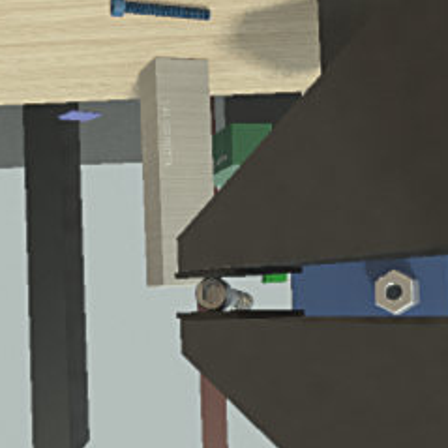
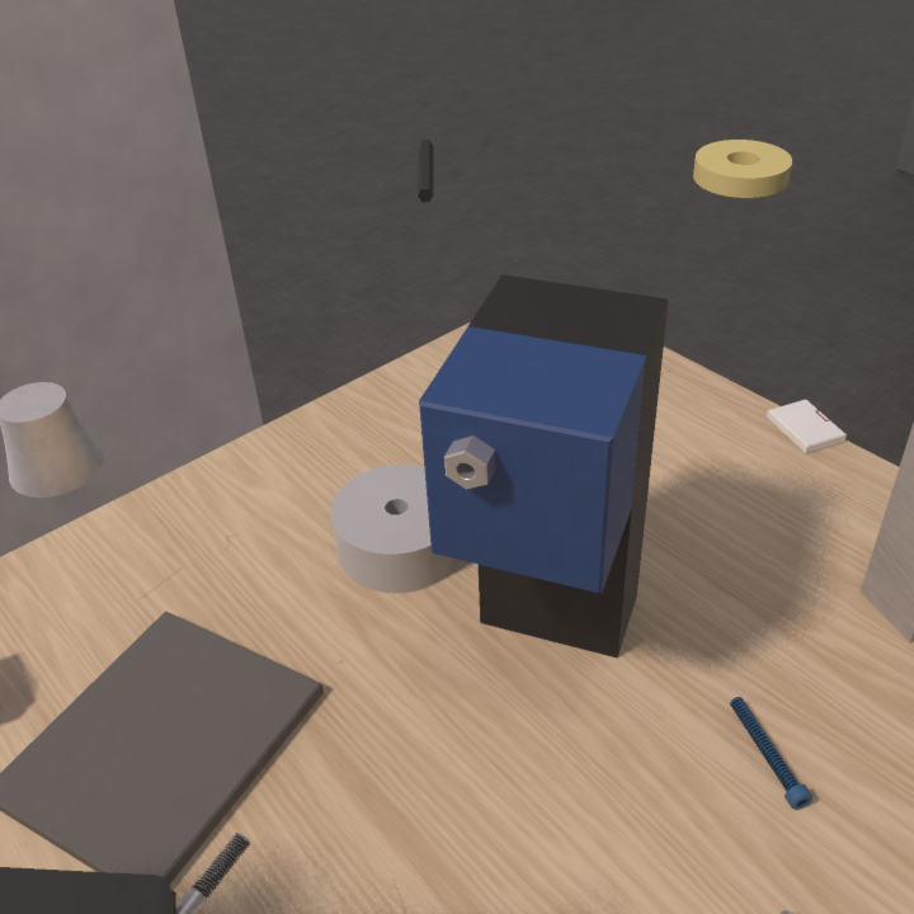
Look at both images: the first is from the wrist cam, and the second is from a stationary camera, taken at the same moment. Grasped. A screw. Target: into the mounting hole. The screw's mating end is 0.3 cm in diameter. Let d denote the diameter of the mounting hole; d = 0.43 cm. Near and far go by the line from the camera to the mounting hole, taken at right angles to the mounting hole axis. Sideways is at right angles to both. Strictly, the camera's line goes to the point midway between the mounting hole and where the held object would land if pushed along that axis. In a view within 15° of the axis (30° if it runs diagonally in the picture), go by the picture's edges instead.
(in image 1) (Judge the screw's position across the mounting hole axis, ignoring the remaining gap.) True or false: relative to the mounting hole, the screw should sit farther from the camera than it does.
True
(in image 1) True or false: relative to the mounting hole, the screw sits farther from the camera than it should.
False
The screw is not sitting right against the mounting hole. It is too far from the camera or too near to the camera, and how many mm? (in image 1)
Too near to the camera, by 2.7 mm.
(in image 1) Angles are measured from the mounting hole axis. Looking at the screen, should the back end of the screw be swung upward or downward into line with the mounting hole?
downward
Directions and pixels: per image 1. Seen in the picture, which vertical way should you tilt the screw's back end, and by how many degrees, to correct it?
Down, 4°
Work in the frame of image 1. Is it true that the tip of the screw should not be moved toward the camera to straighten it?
No
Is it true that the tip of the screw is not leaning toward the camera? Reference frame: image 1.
Yes
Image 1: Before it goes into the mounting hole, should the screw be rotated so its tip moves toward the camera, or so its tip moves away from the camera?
It should be rotated so its tip moves toward the camera.
